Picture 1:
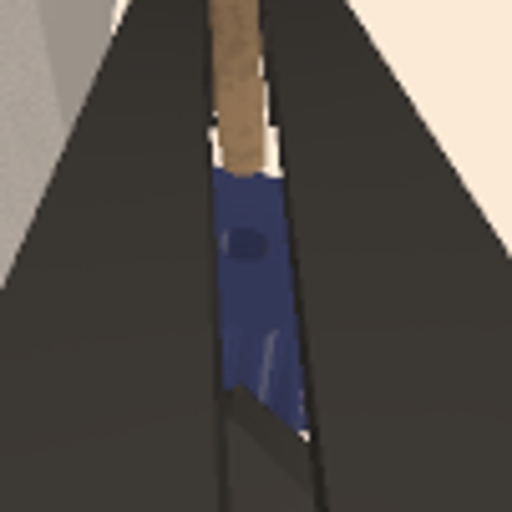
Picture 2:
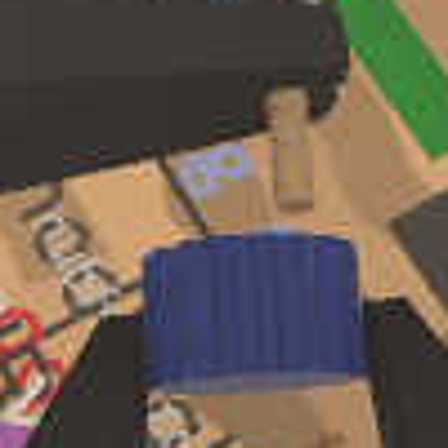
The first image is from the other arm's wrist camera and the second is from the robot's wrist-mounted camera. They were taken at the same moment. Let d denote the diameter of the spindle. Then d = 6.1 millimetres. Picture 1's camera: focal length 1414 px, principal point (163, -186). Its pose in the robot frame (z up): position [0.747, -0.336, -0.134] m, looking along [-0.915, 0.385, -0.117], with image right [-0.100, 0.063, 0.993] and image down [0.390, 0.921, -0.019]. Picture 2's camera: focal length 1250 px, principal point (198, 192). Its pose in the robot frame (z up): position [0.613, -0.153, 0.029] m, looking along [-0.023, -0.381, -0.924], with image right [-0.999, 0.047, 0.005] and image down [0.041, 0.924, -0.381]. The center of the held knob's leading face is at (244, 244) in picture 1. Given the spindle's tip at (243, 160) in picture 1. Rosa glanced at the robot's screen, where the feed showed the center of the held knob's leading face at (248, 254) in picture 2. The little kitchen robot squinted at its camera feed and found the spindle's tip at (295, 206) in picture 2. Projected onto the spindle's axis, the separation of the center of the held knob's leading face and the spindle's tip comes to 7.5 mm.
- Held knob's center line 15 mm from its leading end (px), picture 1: (233, 332)
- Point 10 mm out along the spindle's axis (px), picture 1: (247, 221)
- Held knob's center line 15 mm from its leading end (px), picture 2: (255, 354)
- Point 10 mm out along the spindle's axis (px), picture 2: (300, 268)
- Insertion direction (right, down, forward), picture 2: [-0.05, -0.92, 0.39]
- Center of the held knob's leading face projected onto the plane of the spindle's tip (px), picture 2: (245, 208)
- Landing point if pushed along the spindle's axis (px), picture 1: (241, 197)

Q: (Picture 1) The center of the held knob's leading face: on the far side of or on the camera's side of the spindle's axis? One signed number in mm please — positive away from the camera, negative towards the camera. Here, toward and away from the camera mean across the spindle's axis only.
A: -7.6

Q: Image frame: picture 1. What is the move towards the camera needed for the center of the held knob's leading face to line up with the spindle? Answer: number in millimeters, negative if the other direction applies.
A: -7.6

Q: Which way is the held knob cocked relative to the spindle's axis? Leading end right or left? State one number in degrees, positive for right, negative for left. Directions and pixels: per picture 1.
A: 9

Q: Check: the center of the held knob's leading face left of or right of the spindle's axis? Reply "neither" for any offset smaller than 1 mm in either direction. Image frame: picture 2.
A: Left

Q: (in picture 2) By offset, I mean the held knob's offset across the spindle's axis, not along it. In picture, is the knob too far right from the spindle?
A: No

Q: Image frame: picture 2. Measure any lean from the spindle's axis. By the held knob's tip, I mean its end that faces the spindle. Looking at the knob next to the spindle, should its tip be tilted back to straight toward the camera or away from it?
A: Its tip should be tilted back away from the camera.

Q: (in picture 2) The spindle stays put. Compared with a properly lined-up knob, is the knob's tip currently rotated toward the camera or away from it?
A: The tip is rotated 9° toward the camera.
